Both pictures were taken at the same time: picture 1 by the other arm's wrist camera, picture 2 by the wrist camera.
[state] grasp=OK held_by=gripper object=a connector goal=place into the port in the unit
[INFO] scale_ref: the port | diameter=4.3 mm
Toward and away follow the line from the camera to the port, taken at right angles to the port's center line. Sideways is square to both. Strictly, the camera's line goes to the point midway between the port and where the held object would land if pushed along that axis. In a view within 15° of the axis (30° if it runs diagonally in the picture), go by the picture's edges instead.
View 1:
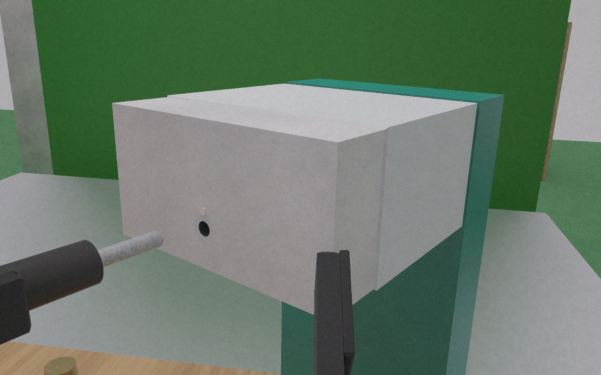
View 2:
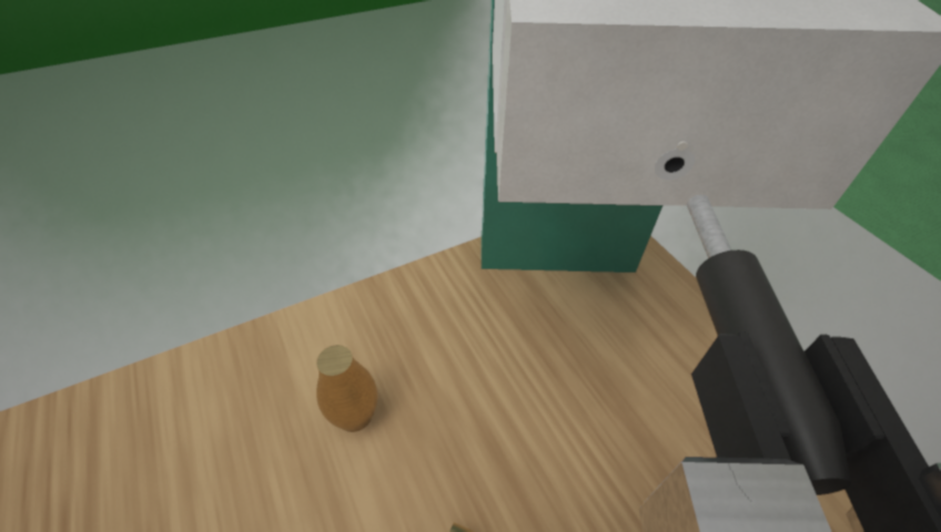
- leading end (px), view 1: x=160, y=237
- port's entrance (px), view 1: x=204, y=228
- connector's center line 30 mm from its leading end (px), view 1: x=33, y=282
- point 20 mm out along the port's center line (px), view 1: x=139, y=253
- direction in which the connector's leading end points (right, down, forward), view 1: [0.61, -0.21, 0.76]
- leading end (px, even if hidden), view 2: x=696, y=200
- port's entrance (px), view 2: x=674, y=164
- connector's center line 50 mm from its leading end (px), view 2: x=807, y=458
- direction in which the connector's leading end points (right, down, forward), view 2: [0.02, -0.74, 0.67]
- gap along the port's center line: 14.1 mm
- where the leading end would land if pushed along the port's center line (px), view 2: x=678, y=157
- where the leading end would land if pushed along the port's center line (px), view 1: x=204, y=221
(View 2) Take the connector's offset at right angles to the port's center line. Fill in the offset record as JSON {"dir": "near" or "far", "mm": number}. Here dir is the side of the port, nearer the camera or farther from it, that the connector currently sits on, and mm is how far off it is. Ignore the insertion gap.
{"dir": "near", "mm": 1.6}
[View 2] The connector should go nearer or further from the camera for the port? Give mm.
Further, 1.6 mm.
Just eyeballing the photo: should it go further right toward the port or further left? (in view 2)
It should go further left.
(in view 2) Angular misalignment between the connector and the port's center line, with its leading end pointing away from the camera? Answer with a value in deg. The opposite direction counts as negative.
+0.5
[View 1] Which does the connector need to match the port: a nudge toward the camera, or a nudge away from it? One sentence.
It needs a nudge away from the camera.
